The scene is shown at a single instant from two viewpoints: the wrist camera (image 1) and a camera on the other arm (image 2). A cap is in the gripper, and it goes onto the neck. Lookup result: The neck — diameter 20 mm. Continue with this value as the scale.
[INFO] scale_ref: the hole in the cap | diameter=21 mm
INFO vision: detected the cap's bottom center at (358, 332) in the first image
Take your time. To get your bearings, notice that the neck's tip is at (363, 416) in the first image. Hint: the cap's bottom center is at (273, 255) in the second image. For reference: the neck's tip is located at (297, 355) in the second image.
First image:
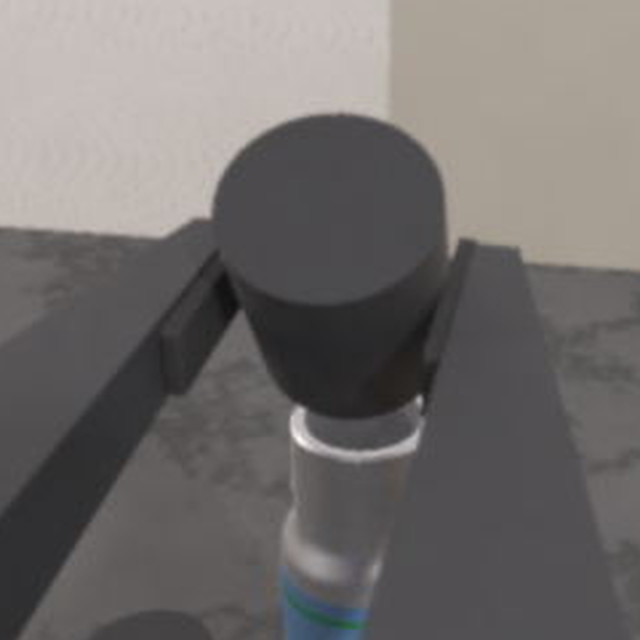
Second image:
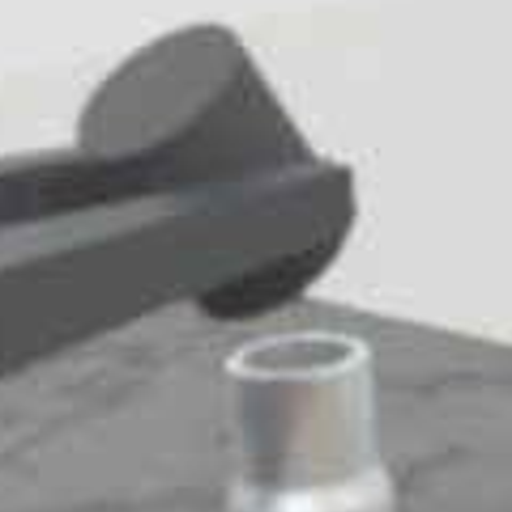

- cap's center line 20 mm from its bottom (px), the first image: (341, 254)
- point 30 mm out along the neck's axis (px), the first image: (363, 222)
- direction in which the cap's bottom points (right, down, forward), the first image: [-0.07, 0.51, 0.86]
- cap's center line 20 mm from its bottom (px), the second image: (198, 149)
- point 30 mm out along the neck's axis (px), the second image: (277, 142)
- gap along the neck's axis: 15 mm
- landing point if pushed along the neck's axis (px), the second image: (283, 359)
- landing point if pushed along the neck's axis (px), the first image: (358, 425)
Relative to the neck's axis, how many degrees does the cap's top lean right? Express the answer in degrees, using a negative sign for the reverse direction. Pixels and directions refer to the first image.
-6
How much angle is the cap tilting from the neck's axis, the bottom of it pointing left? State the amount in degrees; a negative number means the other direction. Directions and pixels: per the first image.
-6
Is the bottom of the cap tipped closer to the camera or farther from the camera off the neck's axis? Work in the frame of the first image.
farther
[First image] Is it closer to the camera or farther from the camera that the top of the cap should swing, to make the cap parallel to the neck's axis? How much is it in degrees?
32° farther
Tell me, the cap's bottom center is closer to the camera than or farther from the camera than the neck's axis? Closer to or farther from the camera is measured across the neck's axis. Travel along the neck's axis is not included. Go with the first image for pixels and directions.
closer
